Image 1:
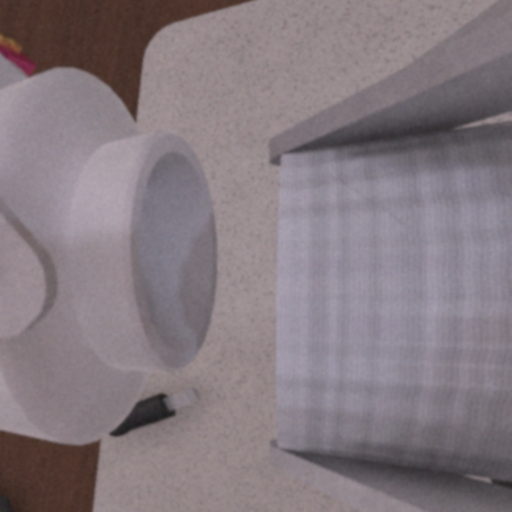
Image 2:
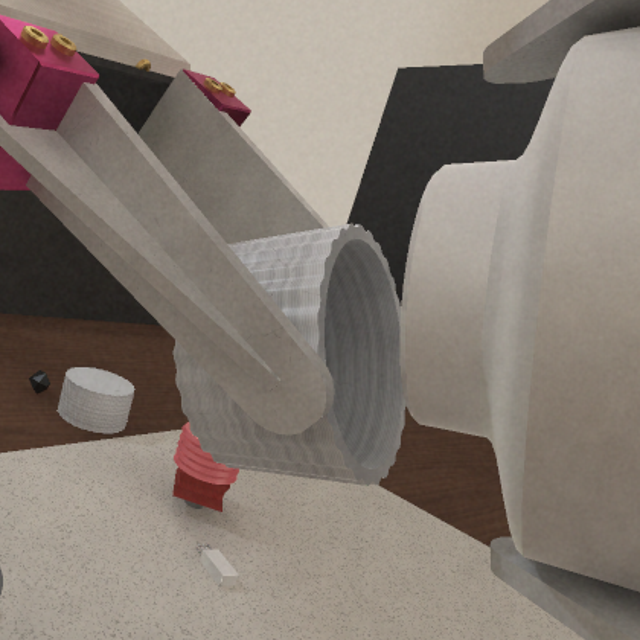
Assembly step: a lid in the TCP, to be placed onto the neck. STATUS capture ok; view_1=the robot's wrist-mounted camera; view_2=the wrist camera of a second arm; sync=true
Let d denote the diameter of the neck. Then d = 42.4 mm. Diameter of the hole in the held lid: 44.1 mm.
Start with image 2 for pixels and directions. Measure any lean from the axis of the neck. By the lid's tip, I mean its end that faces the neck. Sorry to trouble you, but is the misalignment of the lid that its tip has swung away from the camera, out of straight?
No
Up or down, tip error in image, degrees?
Up 9.3°
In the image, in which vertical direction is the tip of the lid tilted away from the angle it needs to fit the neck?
Up
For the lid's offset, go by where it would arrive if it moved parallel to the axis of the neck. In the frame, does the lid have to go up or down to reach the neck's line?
It has to go up in the frame.
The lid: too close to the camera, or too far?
Too far
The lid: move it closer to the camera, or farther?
Closer
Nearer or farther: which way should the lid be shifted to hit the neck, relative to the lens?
Nearer
